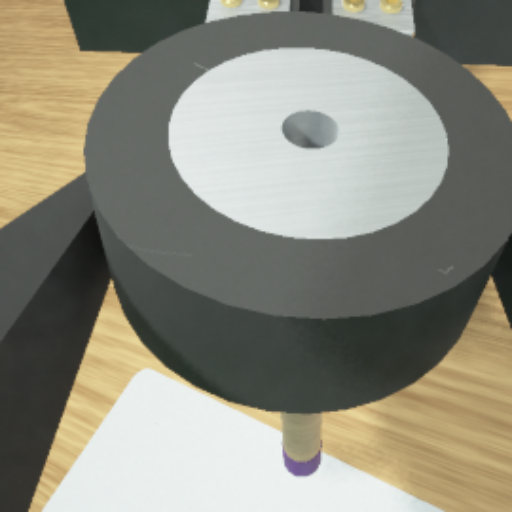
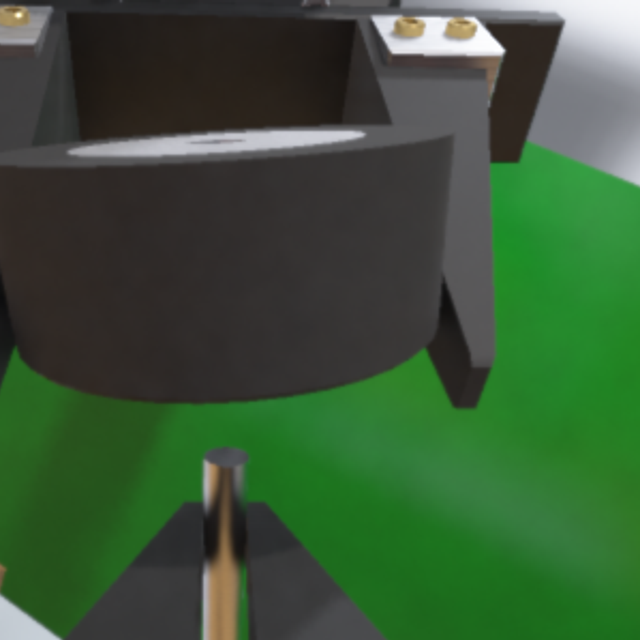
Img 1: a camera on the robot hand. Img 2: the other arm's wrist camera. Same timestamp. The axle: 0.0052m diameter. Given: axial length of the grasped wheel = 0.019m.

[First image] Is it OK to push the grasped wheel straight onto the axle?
Not yet. Swing the grasped wheel's tail end 4° left, pivoting on its leading end. Move the grasped wheel 5.7 mm to the far side. Then slide it straight on.
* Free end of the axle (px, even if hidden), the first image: [299, 264]
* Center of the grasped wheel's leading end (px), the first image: [299, 240]
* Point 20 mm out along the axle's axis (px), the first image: [297, 172]
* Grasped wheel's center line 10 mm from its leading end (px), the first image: [304, 187]
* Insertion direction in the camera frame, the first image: [-0.01, 0.70, 0.72]
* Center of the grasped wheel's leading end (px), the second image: [225, 329]
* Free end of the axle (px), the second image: [226, 456]
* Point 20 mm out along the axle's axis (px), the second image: [230, 281]
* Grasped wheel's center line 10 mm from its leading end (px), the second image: [220, 237]
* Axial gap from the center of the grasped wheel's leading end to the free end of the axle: 13.3 mm
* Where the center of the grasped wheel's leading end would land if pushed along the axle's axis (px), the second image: [223, 436]
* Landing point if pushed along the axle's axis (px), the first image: [300, 297]
